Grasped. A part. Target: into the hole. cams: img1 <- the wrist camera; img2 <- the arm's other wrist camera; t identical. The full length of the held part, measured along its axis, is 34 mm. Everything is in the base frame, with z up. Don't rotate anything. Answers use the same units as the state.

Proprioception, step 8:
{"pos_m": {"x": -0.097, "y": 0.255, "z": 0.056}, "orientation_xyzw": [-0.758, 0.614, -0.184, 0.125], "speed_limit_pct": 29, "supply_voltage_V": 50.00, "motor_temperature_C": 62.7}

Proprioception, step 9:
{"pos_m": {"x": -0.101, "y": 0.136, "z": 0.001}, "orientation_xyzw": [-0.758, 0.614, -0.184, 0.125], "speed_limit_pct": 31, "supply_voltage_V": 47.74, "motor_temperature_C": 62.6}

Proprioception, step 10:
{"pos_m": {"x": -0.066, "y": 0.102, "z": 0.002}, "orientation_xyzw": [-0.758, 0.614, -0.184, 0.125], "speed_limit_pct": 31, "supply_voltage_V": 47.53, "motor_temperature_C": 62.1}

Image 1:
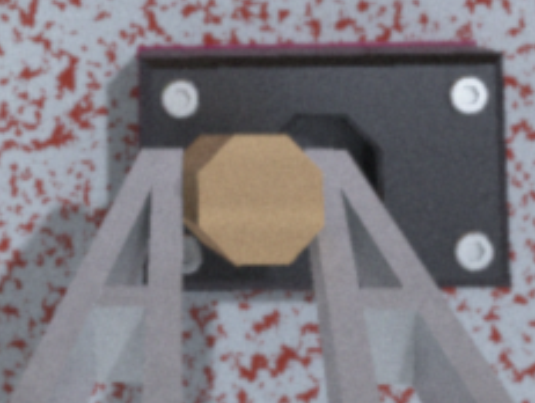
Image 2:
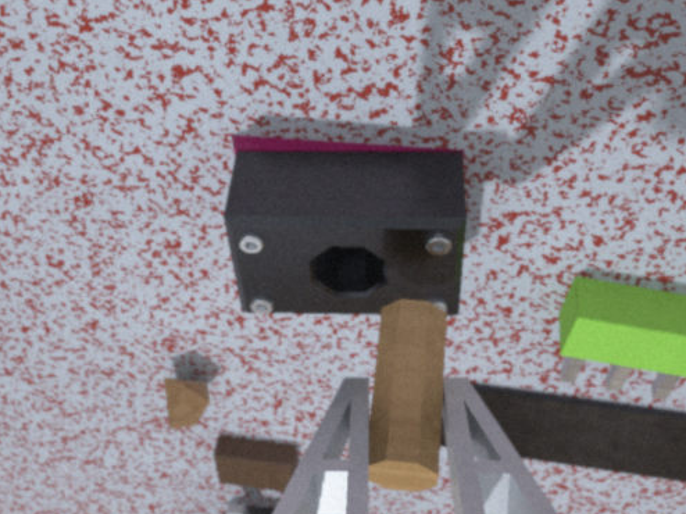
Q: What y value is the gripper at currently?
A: 0.102
